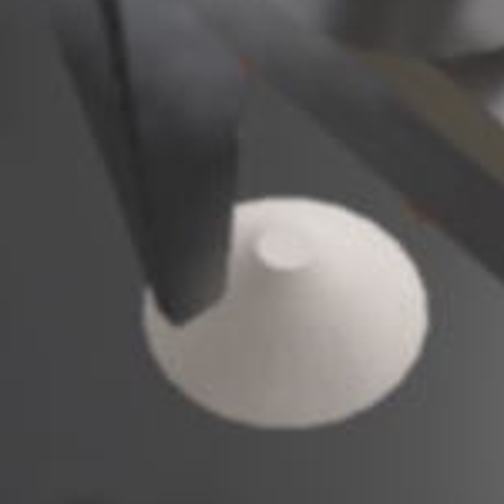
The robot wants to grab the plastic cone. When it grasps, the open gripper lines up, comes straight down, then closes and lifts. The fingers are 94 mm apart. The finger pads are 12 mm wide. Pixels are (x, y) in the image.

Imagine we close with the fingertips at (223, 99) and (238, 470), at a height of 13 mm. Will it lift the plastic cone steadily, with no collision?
No.
